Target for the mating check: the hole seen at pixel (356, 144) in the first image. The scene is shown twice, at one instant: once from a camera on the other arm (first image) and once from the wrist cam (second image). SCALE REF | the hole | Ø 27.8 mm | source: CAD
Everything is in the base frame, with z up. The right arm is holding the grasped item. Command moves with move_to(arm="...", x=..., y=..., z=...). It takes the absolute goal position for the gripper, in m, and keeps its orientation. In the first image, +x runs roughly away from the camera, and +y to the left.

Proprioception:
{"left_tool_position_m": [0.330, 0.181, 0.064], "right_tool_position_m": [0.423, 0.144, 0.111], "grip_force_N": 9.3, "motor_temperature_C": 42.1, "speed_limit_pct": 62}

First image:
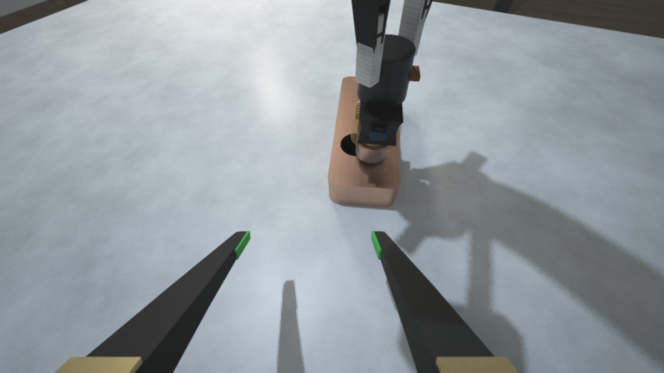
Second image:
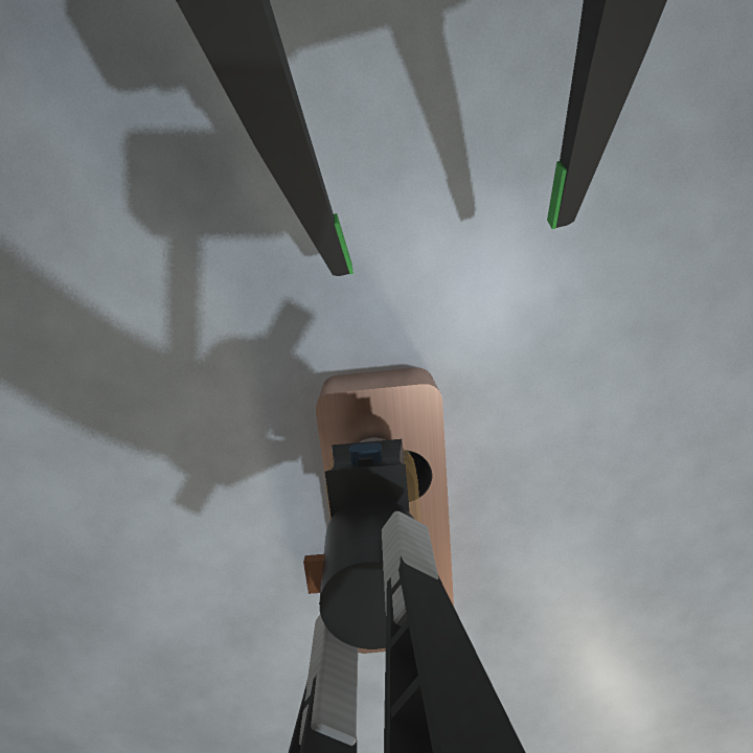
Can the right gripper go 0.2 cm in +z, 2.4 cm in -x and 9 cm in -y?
move_to(arm="right", x=0.399, y=0.054, z=0.113)
